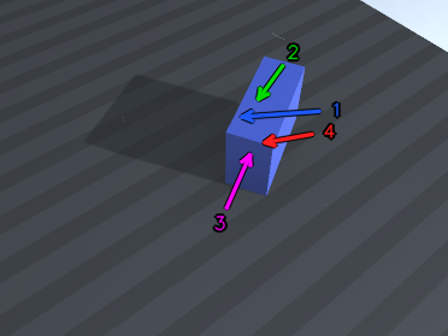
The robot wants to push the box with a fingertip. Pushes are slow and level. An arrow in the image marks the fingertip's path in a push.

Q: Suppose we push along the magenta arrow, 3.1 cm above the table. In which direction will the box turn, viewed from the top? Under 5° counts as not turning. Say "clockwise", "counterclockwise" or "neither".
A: neither
